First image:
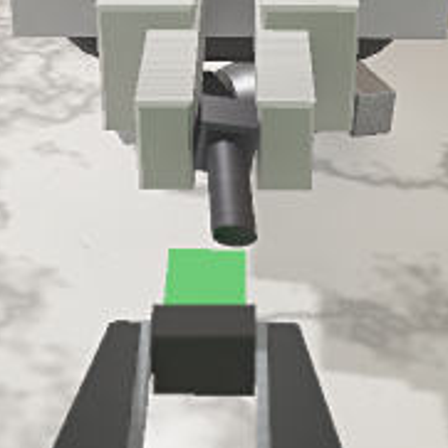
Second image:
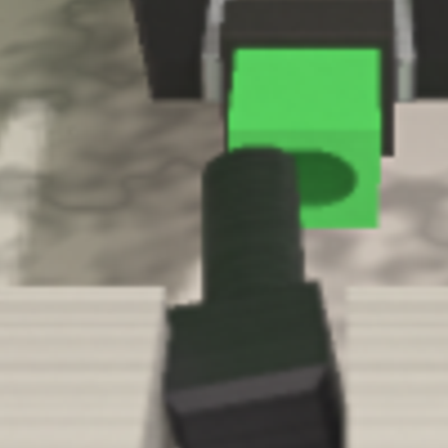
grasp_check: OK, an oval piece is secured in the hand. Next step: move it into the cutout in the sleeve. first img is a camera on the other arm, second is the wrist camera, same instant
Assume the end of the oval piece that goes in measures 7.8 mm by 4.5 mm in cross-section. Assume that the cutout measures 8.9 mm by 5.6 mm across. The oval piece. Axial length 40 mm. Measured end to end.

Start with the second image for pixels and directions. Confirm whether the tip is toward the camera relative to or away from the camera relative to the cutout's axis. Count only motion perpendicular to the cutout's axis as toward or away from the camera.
toward
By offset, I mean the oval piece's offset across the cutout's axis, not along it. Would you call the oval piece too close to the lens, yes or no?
Yes
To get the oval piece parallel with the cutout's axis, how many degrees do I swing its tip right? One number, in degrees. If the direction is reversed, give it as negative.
3.5
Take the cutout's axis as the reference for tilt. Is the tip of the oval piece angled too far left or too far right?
Too far left
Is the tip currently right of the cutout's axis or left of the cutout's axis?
left
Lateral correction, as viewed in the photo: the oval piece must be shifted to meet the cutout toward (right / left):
Right
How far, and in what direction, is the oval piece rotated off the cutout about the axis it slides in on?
9.9 degrees counterclockwise
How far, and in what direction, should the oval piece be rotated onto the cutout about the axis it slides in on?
9.9 degrees clockwise
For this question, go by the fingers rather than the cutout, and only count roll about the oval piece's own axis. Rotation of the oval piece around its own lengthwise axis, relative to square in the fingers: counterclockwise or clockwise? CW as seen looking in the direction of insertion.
counterclockwise
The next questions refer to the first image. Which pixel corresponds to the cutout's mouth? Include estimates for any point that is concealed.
[207, 271]
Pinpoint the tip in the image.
[234, 236]
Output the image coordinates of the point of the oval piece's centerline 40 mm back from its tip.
[223, 119]
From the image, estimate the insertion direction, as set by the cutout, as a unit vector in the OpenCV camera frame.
[-0.01, 0.50, -0.87]
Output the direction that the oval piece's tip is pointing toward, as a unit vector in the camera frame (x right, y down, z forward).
[0.05, 0.50, -0.86]
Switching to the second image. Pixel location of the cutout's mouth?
[304, 179]
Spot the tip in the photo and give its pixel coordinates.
[249, 170]
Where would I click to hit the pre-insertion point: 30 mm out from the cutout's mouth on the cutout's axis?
[295, 373]
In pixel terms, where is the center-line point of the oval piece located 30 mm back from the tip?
[257, 371]
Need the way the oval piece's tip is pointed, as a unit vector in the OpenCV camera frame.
[-0.06, -0.56, 0.83]
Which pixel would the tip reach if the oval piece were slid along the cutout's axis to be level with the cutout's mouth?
[251, 141]
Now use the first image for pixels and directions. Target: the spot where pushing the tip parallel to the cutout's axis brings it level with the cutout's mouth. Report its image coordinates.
[233, 254]
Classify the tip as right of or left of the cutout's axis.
right
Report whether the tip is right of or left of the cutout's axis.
right
